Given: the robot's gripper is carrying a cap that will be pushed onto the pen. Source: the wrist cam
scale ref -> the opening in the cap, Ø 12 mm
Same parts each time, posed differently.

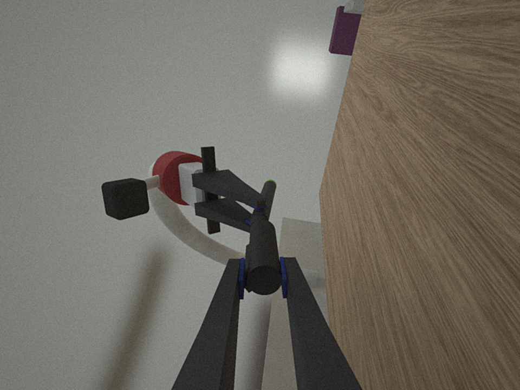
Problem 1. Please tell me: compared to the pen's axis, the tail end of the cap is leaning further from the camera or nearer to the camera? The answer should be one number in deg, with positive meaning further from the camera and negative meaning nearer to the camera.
+1

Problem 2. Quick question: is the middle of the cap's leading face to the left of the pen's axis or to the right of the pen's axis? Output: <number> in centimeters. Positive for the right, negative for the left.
+0.37

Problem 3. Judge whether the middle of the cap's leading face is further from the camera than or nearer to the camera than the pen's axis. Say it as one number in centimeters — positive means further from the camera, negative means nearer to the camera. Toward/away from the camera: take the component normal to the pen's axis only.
-0.83

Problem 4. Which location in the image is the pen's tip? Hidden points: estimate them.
(255, 233)

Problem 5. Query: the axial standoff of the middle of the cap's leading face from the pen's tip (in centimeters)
1.24 cm

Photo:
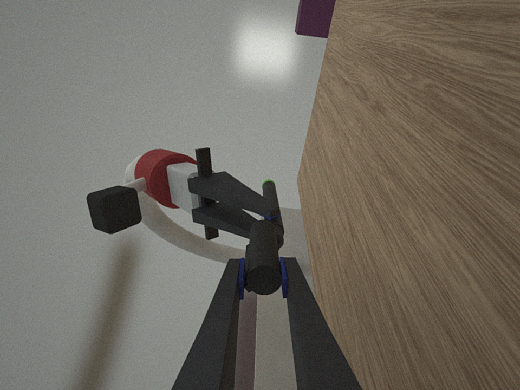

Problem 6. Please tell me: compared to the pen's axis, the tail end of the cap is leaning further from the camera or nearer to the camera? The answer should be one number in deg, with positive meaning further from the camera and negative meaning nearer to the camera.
0

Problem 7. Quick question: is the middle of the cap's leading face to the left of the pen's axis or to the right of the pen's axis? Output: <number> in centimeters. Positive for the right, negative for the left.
-0.68

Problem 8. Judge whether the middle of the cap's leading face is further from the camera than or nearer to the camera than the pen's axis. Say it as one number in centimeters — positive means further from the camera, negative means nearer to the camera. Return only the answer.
-1.22

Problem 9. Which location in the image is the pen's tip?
(276, 249)

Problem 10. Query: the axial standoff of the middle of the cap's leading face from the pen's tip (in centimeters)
0.10 cm

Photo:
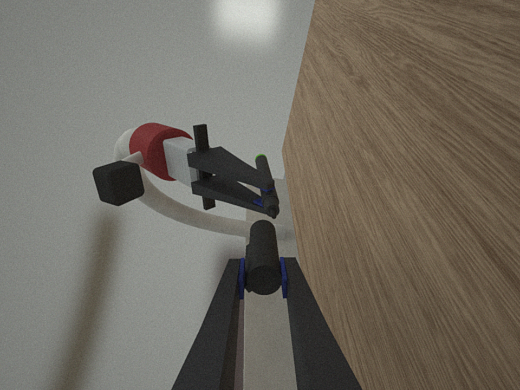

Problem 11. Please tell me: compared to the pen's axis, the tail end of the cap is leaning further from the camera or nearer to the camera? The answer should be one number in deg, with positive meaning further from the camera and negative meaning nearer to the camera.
-7

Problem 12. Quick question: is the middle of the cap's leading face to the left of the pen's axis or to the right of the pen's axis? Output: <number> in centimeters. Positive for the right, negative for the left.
-0.81

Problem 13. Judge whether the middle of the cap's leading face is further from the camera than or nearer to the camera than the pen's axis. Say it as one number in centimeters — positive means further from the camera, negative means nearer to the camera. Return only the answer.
-1.04

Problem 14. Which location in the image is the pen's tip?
(274, 217)

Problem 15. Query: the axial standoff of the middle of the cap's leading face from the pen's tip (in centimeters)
3.06 cm
